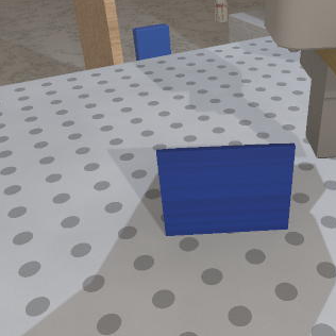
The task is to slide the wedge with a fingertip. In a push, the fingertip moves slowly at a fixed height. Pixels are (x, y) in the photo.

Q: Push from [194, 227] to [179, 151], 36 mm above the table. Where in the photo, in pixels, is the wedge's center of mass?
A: [222, 173]

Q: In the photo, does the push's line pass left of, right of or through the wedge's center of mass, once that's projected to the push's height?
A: Left of it

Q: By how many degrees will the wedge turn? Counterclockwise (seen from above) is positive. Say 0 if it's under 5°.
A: -20
